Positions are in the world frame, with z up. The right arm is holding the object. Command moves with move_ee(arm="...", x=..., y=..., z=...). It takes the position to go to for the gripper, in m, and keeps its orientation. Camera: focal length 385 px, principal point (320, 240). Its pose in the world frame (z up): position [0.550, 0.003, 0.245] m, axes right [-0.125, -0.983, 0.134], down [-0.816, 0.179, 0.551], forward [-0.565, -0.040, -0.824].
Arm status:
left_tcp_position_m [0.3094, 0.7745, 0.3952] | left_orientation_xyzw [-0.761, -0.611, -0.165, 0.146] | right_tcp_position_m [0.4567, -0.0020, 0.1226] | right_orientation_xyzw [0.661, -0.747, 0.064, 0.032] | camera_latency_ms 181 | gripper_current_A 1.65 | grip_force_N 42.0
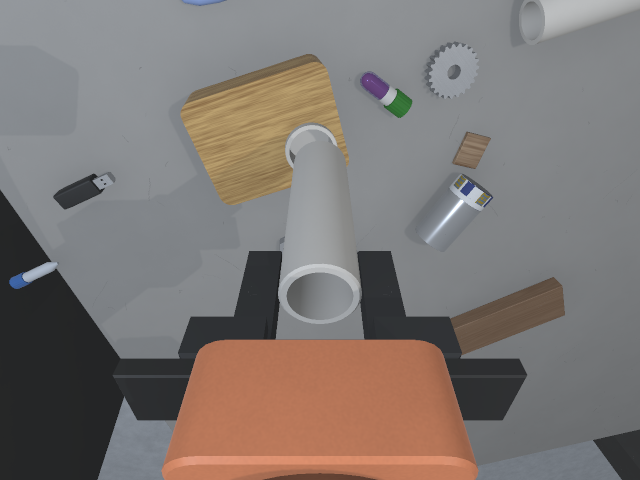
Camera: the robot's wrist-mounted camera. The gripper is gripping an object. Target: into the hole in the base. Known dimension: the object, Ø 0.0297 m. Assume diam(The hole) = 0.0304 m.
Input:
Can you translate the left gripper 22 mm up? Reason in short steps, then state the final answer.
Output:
Now at [0.3094, 0.7745, 0.3952]
Move by [0.0000, 0.0000, 0.0220]
x: 0.3094 + 0.0000 = 0.3094
y: 0.7745 + 0.0000 = 0.7745
z: 0.3952 + 0.0220 = 0.4172
Final answer: move_ee(arm="left", x=0.3094, y=0.7745, z=0.4172)
